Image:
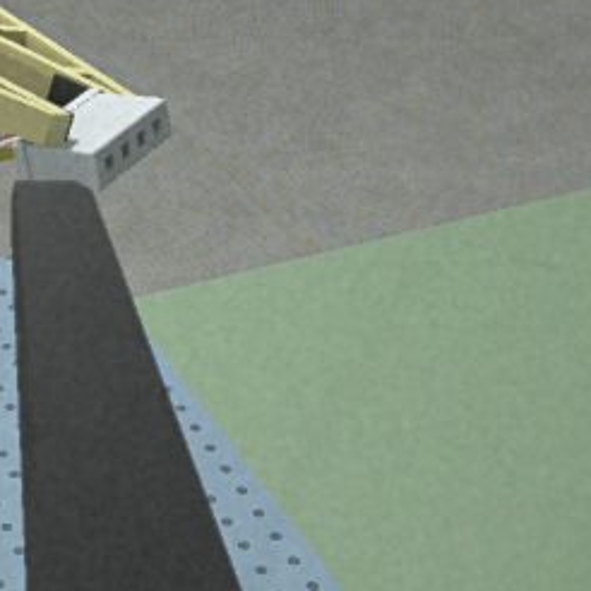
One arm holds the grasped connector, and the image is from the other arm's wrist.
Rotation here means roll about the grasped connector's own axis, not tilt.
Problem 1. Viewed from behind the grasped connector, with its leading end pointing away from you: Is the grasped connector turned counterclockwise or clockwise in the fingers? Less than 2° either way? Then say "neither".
Clockwise
